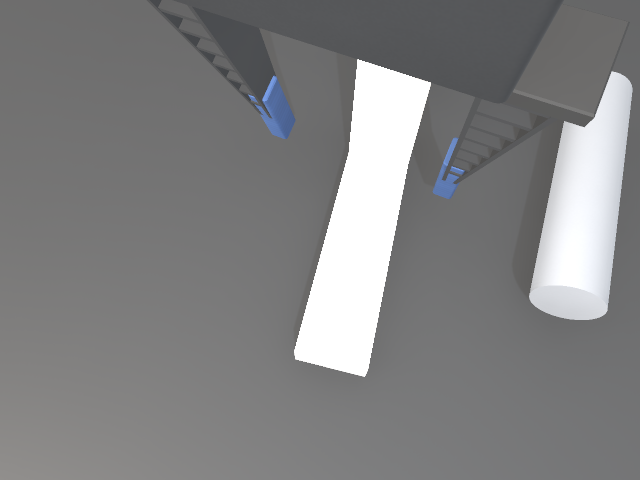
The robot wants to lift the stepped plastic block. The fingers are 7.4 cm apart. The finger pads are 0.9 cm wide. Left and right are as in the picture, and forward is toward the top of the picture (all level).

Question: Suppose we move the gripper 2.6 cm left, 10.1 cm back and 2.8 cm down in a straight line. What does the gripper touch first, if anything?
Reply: The table
